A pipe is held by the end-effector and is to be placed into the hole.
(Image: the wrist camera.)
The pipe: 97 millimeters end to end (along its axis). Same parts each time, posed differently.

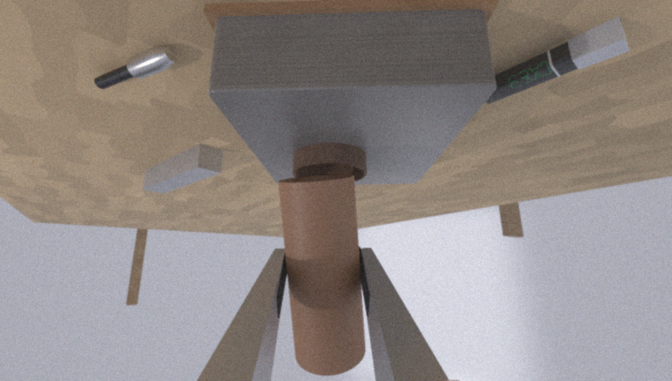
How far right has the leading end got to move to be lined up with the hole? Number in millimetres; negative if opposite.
7

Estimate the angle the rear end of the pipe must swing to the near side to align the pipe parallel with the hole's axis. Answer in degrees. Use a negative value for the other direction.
22

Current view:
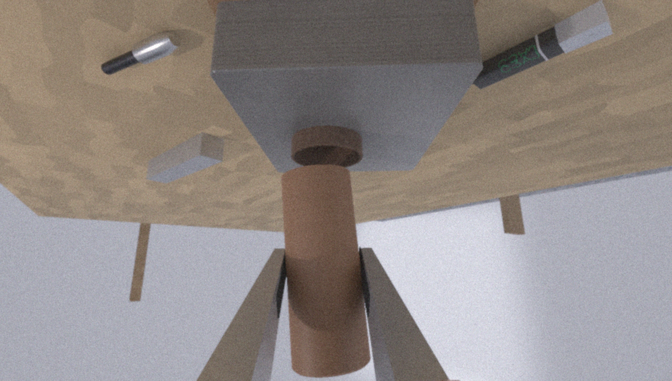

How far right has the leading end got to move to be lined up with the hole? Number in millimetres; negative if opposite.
7

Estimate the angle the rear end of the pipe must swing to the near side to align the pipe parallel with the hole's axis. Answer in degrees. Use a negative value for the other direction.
0

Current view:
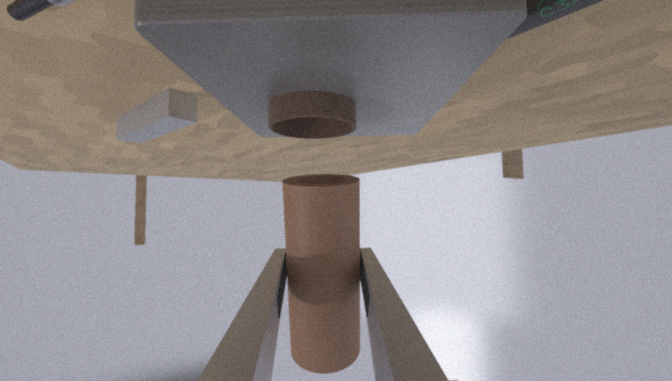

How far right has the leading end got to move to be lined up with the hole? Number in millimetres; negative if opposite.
-4

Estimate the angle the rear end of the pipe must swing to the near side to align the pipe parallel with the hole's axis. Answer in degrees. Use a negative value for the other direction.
15

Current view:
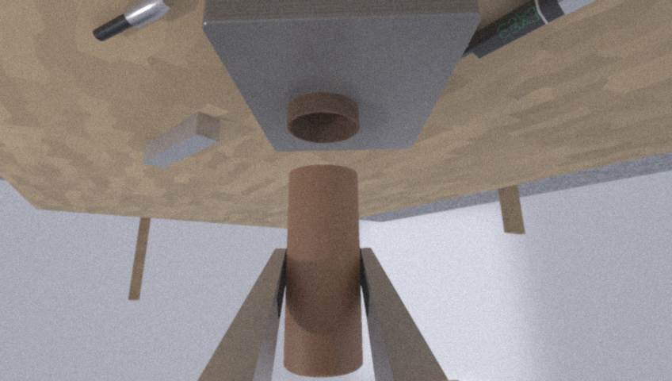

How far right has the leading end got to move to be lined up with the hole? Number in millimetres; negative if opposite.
0

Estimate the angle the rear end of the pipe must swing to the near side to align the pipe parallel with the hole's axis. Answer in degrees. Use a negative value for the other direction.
0

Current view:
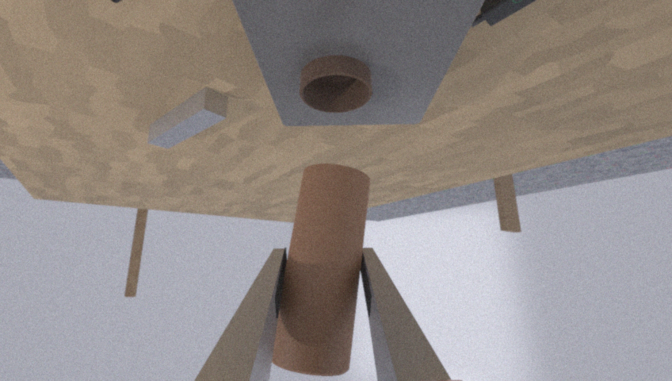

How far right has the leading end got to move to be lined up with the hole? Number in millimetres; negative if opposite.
0

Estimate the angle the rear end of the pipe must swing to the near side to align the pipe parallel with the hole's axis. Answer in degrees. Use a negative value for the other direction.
-3

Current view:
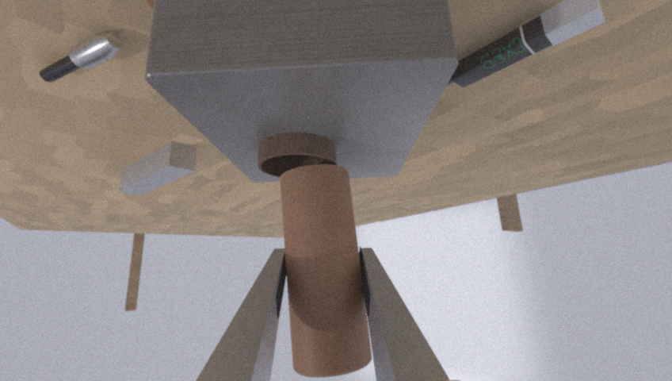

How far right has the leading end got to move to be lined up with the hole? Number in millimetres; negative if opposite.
-9

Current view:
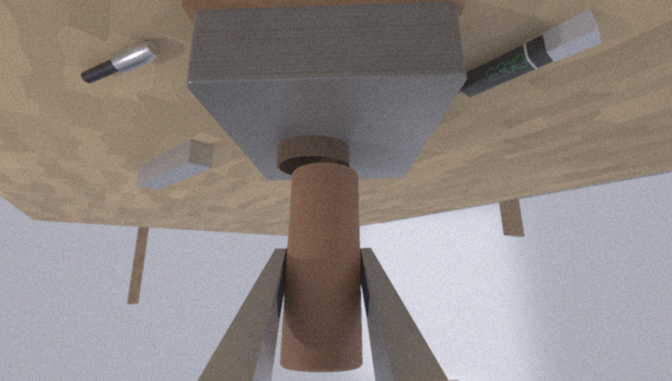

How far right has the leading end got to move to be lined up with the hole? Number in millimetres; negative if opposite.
-7

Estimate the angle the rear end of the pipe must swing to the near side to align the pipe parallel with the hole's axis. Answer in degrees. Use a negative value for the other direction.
-8

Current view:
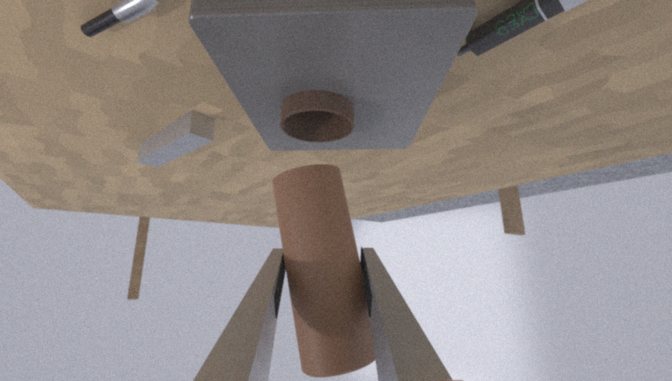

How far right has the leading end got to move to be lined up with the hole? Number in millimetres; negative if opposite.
6
